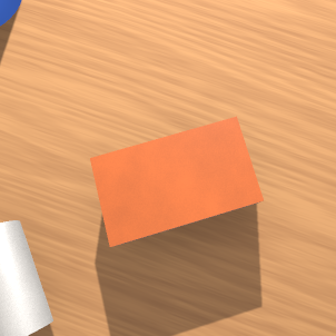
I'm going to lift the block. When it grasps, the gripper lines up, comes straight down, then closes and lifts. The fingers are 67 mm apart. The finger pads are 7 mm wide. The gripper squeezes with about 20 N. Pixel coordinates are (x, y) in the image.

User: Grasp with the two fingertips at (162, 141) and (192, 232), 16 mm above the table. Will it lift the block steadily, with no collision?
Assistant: Yes
